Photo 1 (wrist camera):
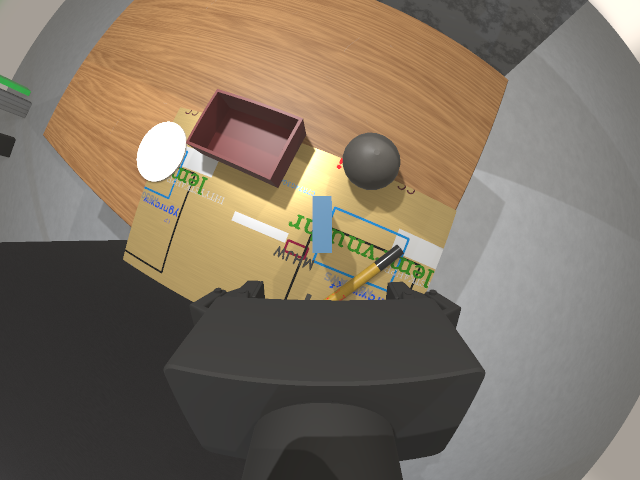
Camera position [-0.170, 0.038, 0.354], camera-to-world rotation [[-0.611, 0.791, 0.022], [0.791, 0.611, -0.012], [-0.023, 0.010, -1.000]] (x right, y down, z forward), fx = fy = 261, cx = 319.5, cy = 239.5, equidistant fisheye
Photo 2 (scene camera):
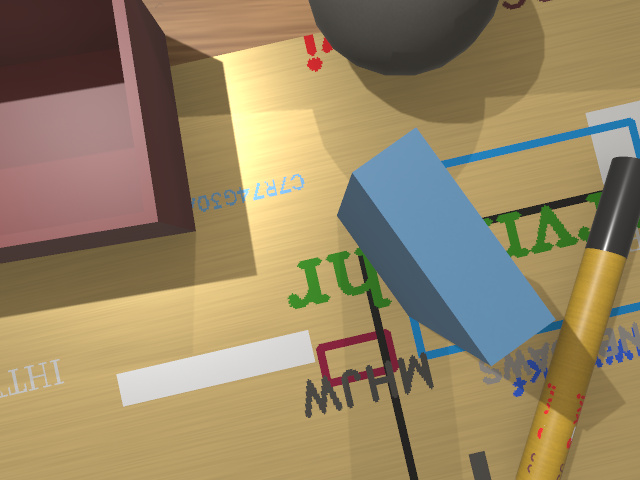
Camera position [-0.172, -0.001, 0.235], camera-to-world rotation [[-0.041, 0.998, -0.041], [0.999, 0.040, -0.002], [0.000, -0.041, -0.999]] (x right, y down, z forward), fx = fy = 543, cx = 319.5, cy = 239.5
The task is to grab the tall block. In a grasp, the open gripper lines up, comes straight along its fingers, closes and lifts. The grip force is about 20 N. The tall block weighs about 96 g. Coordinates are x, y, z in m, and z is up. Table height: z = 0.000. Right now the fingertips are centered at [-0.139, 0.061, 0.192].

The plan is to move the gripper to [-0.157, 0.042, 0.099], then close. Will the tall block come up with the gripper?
Yes

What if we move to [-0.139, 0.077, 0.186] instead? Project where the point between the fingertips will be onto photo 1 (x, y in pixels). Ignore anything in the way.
[343, 309]

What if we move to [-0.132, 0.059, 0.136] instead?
[318, 287]

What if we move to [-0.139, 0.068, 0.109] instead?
[330, 281]

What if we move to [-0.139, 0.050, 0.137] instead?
[314, 274]

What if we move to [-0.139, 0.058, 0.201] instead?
[320, 297]

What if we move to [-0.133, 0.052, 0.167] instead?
[309, 288]

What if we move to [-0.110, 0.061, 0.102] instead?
[307, 299]

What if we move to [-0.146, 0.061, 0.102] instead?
[330, 270]
